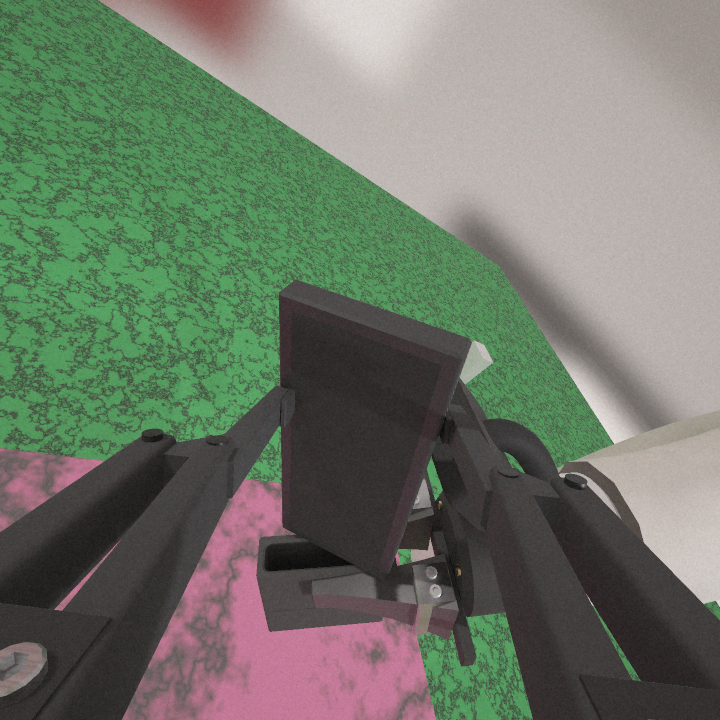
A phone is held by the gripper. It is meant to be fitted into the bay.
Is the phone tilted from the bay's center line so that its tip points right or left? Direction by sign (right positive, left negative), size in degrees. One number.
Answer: -3

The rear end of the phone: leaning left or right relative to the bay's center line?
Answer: right

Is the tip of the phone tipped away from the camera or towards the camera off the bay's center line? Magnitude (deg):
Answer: 0 degrees

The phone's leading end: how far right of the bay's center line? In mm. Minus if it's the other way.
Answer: +4.5

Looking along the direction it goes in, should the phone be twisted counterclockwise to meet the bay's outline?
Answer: Yes.

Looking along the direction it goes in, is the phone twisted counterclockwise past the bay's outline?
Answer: No.

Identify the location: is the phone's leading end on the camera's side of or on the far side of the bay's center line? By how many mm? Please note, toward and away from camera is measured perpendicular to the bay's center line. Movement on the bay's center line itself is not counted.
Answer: 2.6 mm to the far side

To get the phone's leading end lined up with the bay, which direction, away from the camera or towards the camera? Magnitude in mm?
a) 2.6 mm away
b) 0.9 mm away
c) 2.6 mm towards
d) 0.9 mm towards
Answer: c

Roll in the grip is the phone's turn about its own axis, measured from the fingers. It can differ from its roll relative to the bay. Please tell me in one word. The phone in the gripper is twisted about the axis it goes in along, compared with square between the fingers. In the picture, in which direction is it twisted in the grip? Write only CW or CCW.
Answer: CW
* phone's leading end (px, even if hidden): (336, 544)
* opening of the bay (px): (327, 552)
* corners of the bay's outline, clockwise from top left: (265, 542), (385, 534), (389, 561), (263, 570)
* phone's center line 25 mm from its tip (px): (340, 518)
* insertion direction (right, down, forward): [-0.06, 0.77, 0.64]
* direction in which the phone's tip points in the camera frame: [-0.11, 0.76, 0.63]
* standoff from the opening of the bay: 2.6 mm
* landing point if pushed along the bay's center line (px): (336, 547)
